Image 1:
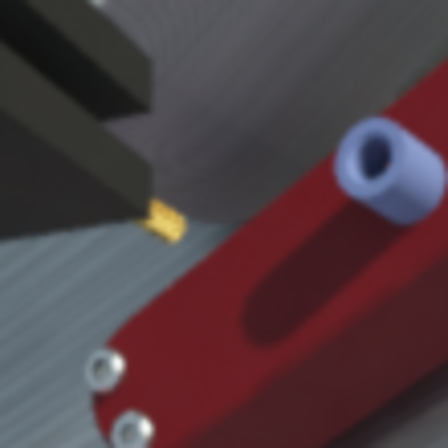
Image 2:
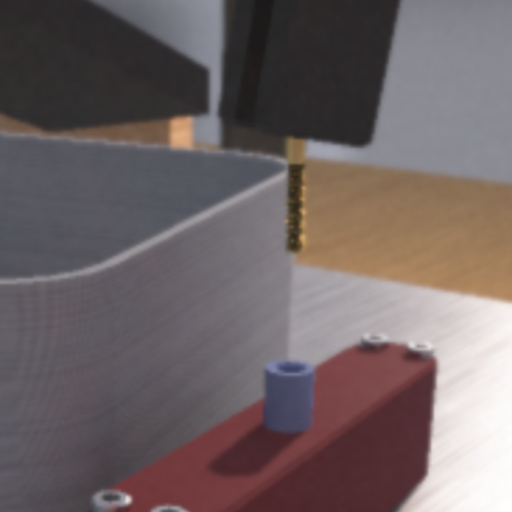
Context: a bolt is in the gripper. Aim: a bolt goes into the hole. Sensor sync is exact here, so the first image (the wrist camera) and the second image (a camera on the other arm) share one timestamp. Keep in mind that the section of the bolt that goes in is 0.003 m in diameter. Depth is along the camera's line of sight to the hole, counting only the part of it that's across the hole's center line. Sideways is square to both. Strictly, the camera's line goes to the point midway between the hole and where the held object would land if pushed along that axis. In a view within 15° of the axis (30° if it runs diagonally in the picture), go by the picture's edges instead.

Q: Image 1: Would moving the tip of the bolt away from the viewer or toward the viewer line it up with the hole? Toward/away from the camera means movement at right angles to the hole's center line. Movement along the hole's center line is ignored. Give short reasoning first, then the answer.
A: Image 1: tip at (173, 229), hole at (370, 157)
Image 2: tip at (294, 251), hole at (289, 367)
Let g be the gap along the axis, d the offset away from image 1's camera, and s the offset downward in image 1
s ≈ 16.0 mm
In image 1 it looks 13.0 mm out along the axis: 0.56 g + 0.83 d - 0.07 s = 13.0
In image 2 it looks 18.0 mm out along the axis: 0.95 g - 0.01 d - 0.31 s = 18.0
Solving: g = 24.2 mm, d = 0.7 mm
=> toward

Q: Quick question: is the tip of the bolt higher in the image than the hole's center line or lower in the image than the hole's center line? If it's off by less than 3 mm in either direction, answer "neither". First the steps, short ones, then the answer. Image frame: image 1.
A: Tip at (173, 229), hole at (370, 157)
Gap along the axis ≈ 24.2 mm
Pushed straight in, it lands at (293, 287)
Its miss has a component of 150.5 px toward the bottom of the picture
Scale that way ≈ 9.38 px/mm
Offset = 150.5 / 9.38 = 16.0 mm
=> lower
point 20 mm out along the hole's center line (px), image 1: (278, 95)
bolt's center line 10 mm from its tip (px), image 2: (295, 187)
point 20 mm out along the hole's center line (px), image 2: (295, 254)
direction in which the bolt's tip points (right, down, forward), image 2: [0.01, 0.95, 0.30]
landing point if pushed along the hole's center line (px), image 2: (288, 398)

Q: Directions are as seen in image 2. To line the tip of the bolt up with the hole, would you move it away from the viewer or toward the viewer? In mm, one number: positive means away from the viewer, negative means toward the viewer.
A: 16.1

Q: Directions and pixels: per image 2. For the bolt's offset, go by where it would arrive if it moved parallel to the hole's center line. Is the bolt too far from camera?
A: No
